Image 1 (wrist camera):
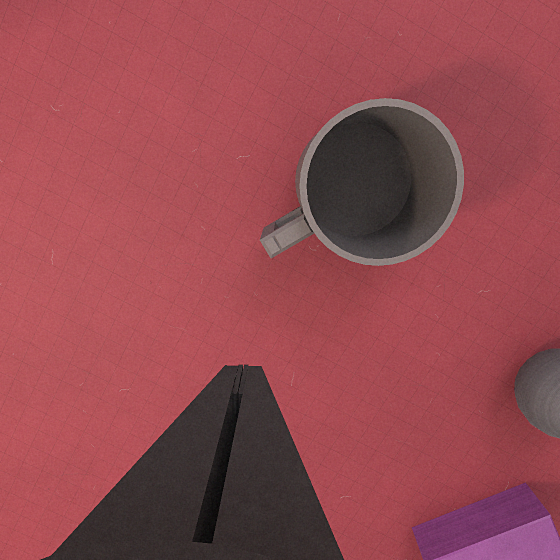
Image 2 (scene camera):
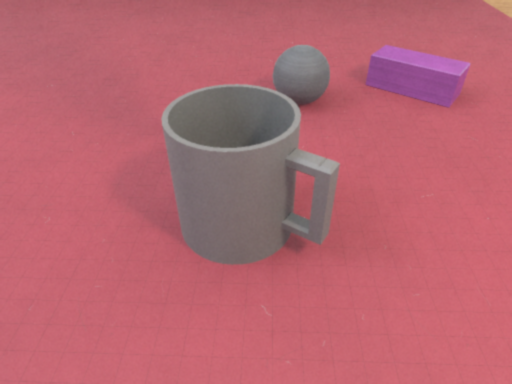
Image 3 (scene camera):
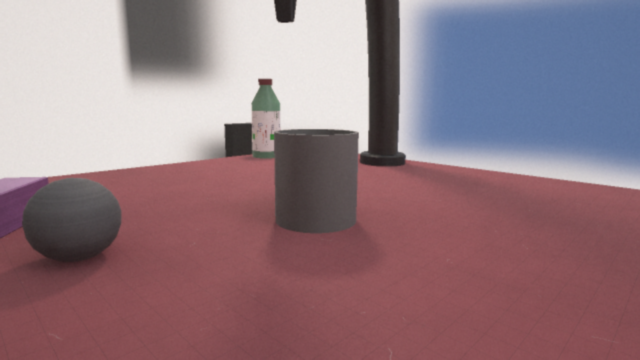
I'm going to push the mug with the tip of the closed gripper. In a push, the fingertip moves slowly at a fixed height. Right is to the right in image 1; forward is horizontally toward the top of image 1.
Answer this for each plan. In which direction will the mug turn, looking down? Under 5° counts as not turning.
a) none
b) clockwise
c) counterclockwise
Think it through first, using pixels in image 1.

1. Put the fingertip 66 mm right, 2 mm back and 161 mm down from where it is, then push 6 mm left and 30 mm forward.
Center of mass: (355, 187)
Path: (369, 275) to (362, 226)
The line of the push goes through the center of mass.
That leaves almost no lever to turn it.
Answer: a
